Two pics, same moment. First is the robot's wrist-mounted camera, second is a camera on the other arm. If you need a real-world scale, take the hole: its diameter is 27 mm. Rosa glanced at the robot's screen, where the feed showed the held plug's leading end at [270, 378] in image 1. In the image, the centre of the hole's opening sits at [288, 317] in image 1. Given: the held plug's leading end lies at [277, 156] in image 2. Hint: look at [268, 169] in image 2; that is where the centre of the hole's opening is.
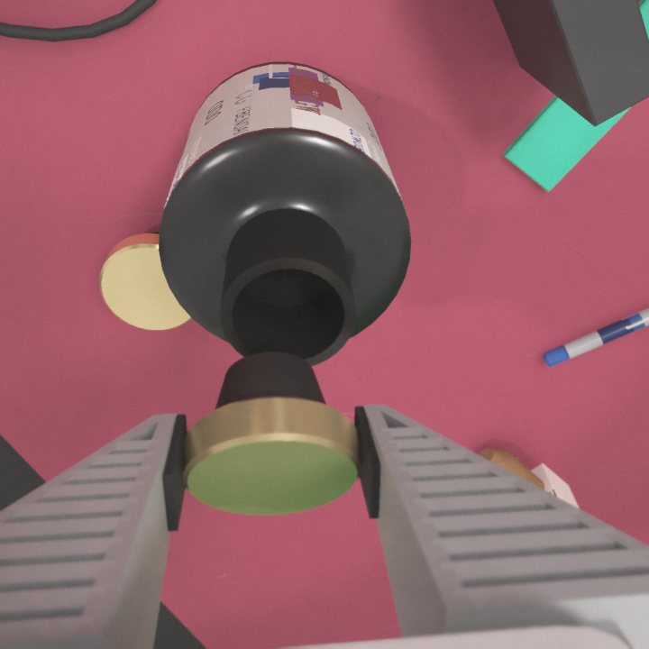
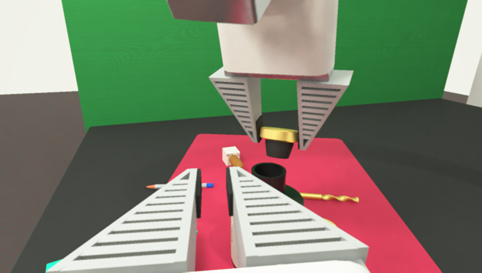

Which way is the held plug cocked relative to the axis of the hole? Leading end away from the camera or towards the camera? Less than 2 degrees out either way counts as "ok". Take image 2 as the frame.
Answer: towards
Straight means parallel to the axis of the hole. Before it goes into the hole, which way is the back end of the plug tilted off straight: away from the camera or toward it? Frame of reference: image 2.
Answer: The back end is tilted 16° away from the camera.
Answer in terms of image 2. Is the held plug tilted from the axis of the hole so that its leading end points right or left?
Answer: left
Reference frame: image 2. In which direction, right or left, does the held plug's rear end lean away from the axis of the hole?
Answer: right
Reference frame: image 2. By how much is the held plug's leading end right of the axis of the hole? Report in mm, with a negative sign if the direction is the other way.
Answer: +7.5
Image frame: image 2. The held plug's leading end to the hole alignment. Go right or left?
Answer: left
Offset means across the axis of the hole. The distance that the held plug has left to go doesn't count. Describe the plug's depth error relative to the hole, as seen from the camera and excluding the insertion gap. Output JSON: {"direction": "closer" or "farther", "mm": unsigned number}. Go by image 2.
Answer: {"direction": "farther", "mm": 8.1}
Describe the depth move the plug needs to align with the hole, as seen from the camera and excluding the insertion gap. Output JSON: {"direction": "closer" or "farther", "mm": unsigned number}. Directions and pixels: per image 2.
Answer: {"direction": "closer", "mm": 8.1}
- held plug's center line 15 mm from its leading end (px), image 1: [272, 434]
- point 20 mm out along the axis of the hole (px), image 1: [290, 370]
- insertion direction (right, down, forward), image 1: [-0.07, -0.58, 0.81]
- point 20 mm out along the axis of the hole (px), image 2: [269, 150]
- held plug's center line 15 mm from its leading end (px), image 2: [279, 140]
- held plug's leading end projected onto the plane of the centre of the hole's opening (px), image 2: [276, 166]
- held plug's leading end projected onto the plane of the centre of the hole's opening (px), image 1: [270, 351]
